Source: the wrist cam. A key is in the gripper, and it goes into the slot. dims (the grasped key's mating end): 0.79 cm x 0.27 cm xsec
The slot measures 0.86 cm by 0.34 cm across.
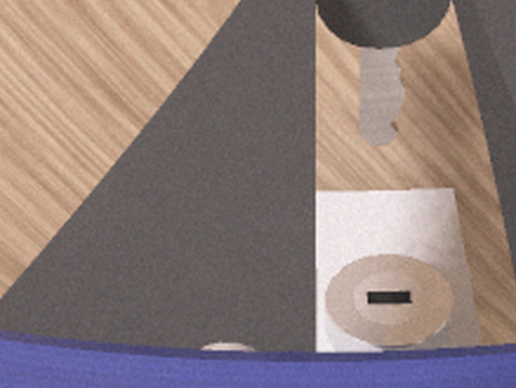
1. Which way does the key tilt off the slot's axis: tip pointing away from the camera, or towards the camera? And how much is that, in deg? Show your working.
Tip at (380, 141)
20 mm back along its center line: (382, 53)
If it were straight, that would be at (385, 53)
The difference has a component of 0.2 px towards the camera
At about 3.24 px/mm, that's 0.2 / 3.24 = 0.1 mm
Its back end leans asin(0.1 / 20) = 0° that way
=> 0°

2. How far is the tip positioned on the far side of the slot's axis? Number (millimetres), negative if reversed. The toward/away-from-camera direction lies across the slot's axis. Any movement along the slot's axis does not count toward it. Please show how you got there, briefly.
Tip at (380, 141), slot at (389, 297)
Gap along the axis ≈ 30.6 mm
Pushed straight in, it lands at (375, 250)
Its miss has a component of 46.9 px away from the camera
Scale that way ≈ 3.63 px/mm
Offset = 46.9 / 3.63 = 12.9 mm
=> 12.9

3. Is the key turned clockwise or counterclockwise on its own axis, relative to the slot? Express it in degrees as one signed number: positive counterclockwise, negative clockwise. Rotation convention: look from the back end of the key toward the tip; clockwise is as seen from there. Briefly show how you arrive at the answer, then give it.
Across its tip, its midline runs from (374, 141) to (387, 140)
Matched to the slot, that would run from (374, 141) to (387, 140)
So it's rolled about 0°
=> 0

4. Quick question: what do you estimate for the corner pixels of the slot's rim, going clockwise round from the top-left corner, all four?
(366, 292), (410, 290), (412, 303), (367, 305)

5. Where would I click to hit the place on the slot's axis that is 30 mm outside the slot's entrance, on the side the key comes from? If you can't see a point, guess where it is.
(397, 191)

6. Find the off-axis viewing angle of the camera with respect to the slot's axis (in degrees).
39

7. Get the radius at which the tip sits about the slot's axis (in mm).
13.4
